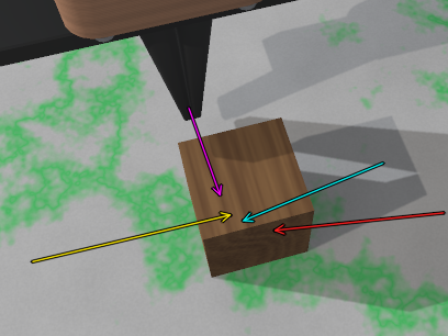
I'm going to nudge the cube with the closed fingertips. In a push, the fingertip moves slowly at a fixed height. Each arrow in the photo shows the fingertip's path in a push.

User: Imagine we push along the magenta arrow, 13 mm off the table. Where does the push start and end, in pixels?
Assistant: From [188, 107] to [220, 194]

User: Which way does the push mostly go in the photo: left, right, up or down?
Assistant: down

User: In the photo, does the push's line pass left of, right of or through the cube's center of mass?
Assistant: Left of it

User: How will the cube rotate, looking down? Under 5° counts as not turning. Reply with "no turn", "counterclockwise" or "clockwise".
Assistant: counterclockwise
